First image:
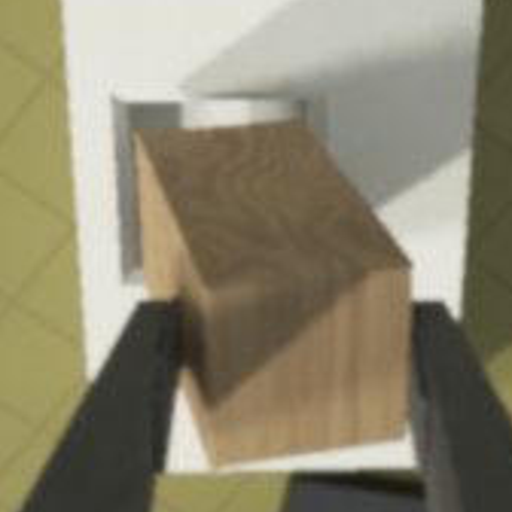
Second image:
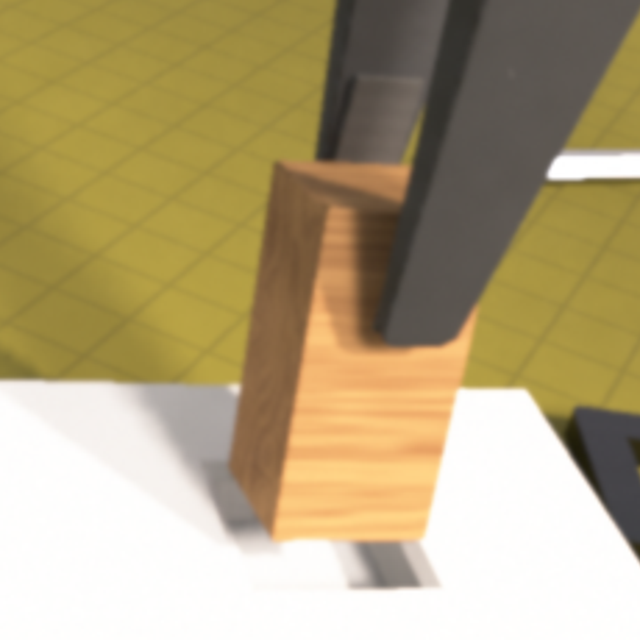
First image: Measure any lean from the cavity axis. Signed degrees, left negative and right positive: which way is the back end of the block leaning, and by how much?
+11°
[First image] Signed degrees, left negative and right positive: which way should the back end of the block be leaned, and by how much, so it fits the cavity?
-11°
